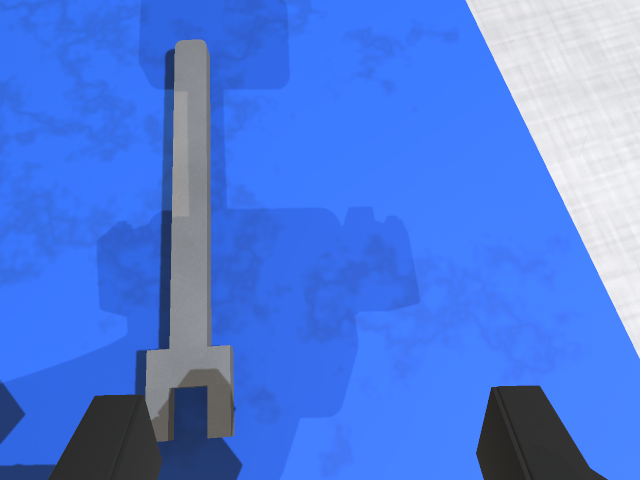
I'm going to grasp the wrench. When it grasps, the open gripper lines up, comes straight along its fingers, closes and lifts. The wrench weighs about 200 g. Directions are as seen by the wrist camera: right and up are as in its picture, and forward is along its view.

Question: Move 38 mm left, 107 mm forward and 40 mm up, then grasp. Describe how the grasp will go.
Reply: It's held firmly, and lifts cleanly.
